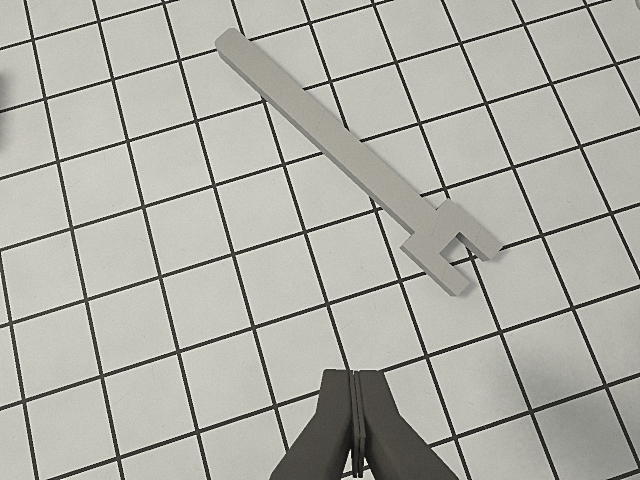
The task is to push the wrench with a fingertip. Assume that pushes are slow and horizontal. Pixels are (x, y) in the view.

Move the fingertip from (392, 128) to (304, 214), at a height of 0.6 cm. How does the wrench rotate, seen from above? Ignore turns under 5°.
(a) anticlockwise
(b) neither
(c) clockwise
c
